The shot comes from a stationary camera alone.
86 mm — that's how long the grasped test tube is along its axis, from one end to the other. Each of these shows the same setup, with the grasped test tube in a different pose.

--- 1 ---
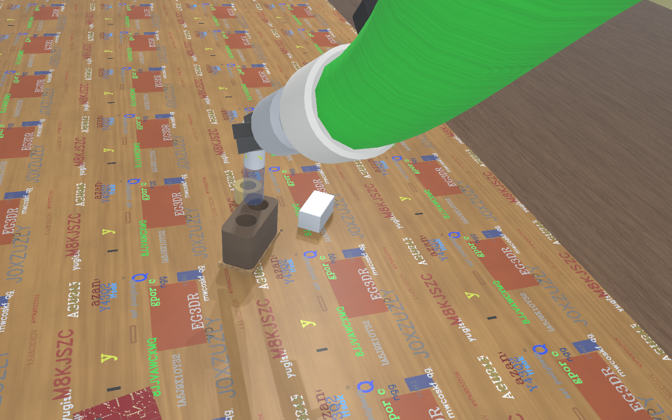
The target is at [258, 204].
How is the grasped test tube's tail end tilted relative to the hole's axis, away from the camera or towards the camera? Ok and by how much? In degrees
1.7 degrees towards

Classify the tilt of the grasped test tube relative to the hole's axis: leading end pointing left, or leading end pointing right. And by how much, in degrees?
1.1 degrees left
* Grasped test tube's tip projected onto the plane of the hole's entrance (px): [253, 205]

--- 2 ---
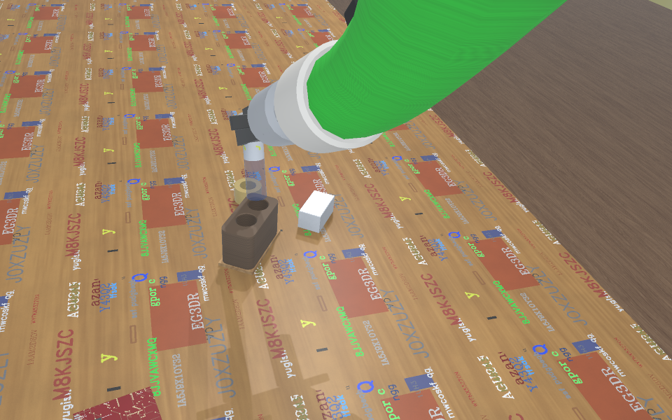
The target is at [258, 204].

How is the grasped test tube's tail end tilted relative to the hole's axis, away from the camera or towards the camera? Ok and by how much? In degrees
12.2 degrees away

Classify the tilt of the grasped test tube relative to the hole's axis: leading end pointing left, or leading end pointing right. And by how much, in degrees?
4.4 degrees right
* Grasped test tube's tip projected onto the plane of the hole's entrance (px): [256, 201]

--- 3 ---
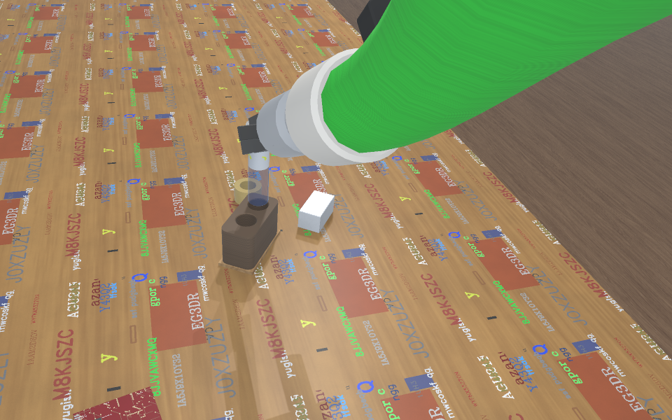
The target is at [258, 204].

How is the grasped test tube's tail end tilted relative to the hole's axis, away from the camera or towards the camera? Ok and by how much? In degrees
0.0 degrees

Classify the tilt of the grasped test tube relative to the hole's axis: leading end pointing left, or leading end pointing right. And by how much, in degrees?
0.0 degrees
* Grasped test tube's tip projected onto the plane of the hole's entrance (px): [258, 204]

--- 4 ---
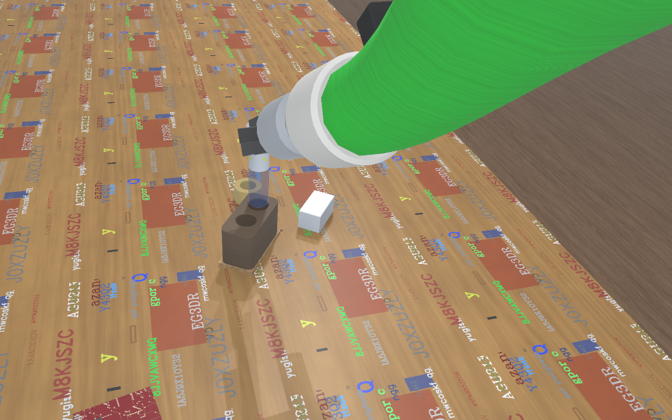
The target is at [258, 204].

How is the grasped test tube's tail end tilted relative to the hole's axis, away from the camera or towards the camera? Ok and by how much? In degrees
0.0 degrees

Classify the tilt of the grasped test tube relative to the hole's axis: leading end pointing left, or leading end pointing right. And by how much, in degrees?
0.0 degrees
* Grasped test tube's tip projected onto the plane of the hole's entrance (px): [258, 204]

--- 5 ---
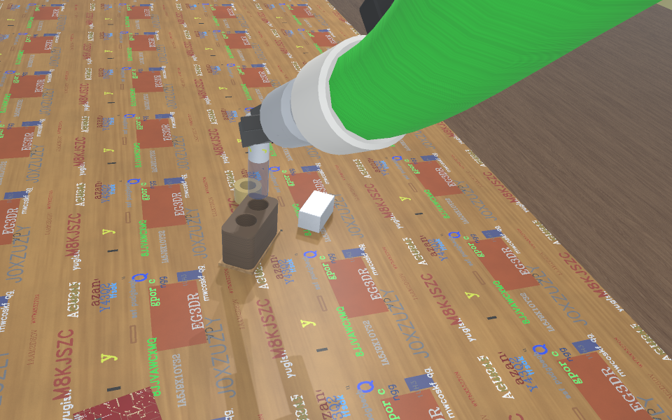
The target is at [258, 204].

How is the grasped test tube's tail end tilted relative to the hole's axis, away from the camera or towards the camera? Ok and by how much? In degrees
0.0 degrees

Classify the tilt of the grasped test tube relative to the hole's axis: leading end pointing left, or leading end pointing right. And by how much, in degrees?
0.0 degrees
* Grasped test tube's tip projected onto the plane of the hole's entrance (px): [258, 203]

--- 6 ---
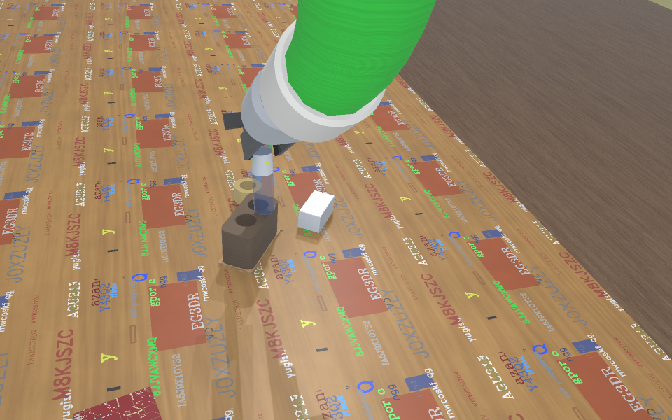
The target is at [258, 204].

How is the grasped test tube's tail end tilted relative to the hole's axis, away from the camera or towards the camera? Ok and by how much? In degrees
6.0 degrees away

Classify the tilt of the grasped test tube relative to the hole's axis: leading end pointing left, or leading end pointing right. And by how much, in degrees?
3.6 degrees right
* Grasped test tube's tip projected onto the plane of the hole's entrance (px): [264, 213]
